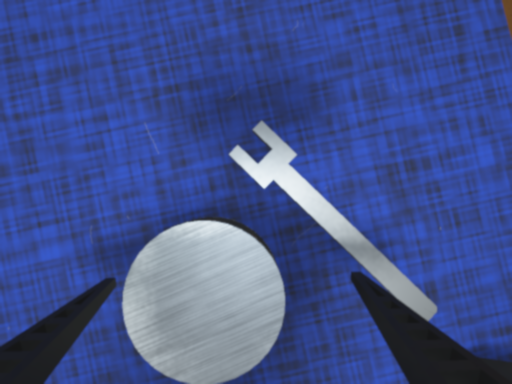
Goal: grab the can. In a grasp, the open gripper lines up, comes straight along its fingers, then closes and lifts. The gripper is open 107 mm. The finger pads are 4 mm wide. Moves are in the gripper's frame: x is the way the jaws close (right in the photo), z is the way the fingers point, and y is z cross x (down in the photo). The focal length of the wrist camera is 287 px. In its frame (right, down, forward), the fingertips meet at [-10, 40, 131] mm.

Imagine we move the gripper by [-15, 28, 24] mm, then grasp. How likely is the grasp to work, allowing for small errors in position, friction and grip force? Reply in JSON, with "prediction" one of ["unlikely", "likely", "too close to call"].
{"prediction": "likely"}

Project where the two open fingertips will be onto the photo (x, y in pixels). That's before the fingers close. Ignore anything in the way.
[116, 304] and [307, 299]

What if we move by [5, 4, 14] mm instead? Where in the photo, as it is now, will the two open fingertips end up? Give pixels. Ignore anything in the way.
[139, 273] and [350, 268]

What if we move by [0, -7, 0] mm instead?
[114, 267] and [351, 261]

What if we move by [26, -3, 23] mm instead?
[184, 252] and [385, 247]

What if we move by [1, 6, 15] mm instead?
[133, 276] and [342, 270]

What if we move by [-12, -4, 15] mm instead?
[103, 258] and [316, 253]

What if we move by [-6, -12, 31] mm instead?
[128, 231] and [322, 226]

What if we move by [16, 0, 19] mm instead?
[163, 260] and [368, 255]
